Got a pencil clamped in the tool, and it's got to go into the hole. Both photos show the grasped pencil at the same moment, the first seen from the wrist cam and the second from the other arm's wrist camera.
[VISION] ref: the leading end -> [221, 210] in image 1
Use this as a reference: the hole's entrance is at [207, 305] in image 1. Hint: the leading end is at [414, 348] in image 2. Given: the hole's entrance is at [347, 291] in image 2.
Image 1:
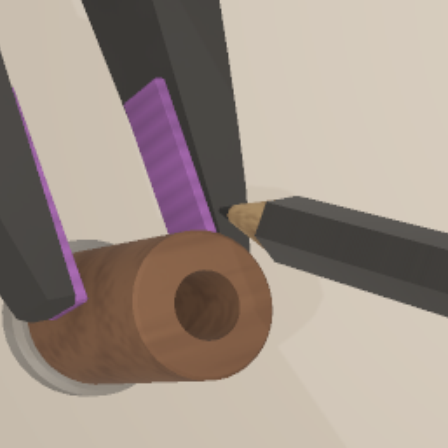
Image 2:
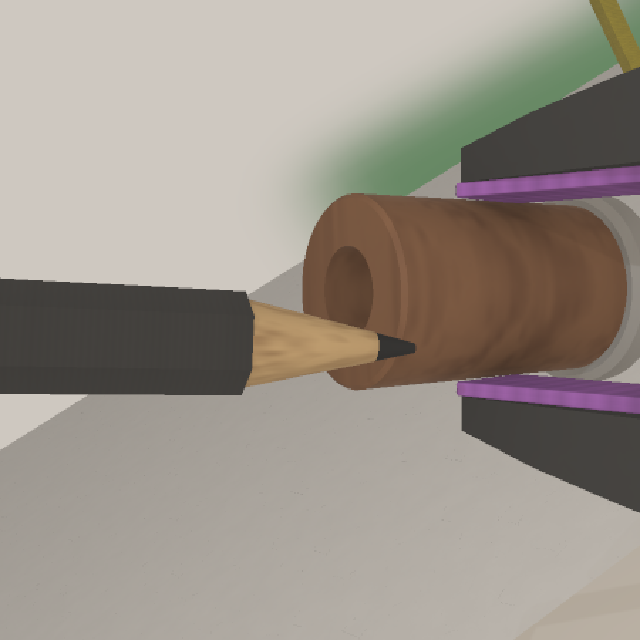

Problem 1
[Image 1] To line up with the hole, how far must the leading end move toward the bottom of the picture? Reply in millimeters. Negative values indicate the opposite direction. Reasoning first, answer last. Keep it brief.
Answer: Leading end at [221, 210], hole at [207, 305]
Gap along the axis ≈ 0.2 mm
Pushed straight in, it lands at [220, 210]
Its miss has a component of 91.8 px toward the top of the picture
Scale that way ≈ 8.75 px/mm
Offset = 91.8 / 8.75 = 10.5 mm
Answer: 10.5

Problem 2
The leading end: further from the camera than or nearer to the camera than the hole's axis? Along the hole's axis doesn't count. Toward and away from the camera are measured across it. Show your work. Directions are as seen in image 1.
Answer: Image 1: leading end at [221, 210], hole at [207, 305]
Image 2: leading end at [414, 348], hole at [347, 291]
Let g be the gap along the axis, d the offset away from image 1's camera, and s the offset downward in image 1
s ≈ -10.5 mm
In image 1 it looks 3.1 mm out along the axis: 0.5 g + 0.86 d + 0.06 s = 3.1
In image 2 it looks -5.2 mm out along the axis: 0.85 g + 0.02 d + 0.52 s = -5.2
Solving: g = 0.2 mm, d = 4.2 mm
Answer: Further

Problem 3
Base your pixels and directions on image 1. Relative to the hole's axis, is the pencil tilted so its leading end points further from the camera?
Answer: Yes

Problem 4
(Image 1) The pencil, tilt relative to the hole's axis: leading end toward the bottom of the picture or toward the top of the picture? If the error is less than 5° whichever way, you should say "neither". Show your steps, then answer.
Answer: Leading end at [221, 210]
30 mm back along its center line: [377, 254]
If it were straight, that would be at [383, 177]
The difference has a component of 75.6 px toward the bottom of the picture
At about 10.14 px/mm, that's 75.6 / 10.14 = 7.5 mm
Its rear end leans asin(7.5 / 30) = 14° that way, so its leading end points toward the top of the picture
Answer: Up

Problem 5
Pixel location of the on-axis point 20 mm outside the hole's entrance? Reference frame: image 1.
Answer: [310, 294]

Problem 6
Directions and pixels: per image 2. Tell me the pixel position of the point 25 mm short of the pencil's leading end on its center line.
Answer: [75, 338]

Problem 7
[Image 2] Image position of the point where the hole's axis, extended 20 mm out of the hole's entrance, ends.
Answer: [119, 296]

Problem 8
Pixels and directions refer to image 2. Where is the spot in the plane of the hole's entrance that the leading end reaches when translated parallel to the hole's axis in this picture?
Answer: [416, 347]
